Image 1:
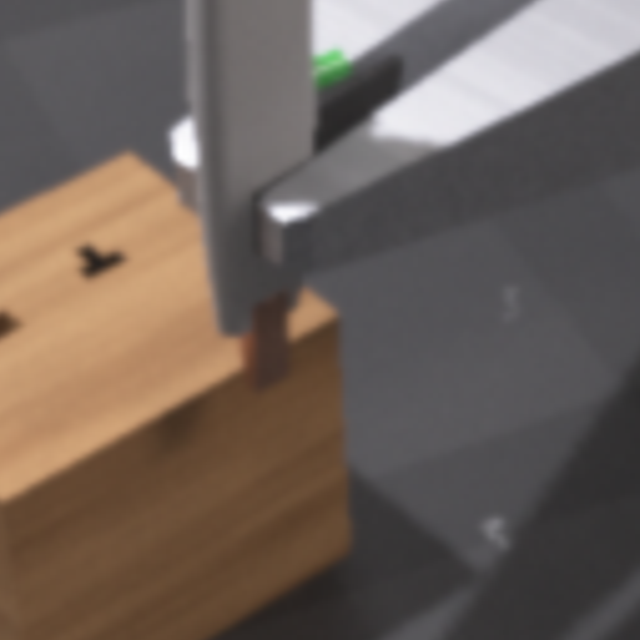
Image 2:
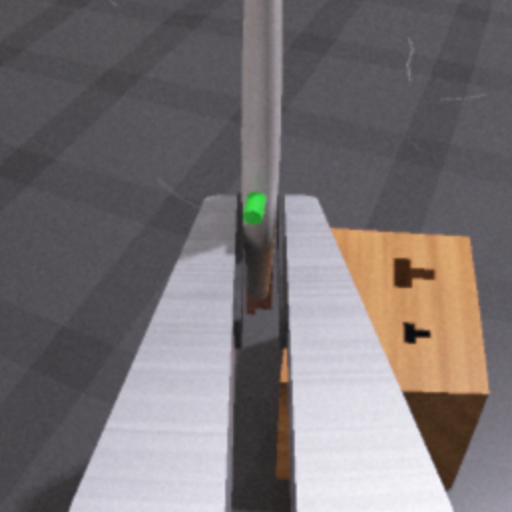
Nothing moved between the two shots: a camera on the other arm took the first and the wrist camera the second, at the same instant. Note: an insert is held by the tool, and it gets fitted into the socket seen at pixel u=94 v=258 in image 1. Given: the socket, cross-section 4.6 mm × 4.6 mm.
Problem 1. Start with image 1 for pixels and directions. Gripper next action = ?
Swing the insert's tail end 2° left and 2° toward the camera, pivoting on its bottom. Move the insert 14.2 mm left and 22.9 mm away from the camera. Then push it straight in.
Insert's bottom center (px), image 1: [259, 374]
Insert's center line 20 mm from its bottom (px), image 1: [255, 196]
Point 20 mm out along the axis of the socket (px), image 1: [75, 91]
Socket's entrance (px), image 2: [417, 333]
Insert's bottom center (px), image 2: [260, 306]
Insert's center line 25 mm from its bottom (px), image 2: [261, 197]
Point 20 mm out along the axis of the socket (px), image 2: [435, 248]
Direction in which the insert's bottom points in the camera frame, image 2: [-0.01, 0.83, 0.56]
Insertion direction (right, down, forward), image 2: [-0.01, 0.86, 0.51]
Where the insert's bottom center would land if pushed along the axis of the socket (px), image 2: [259, 319]
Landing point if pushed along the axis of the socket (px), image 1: [261, 400]
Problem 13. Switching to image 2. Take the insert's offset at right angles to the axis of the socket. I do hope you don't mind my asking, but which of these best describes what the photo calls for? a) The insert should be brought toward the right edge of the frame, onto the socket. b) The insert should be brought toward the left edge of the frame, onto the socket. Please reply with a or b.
a
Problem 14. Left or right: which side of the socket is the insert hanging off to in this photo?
left
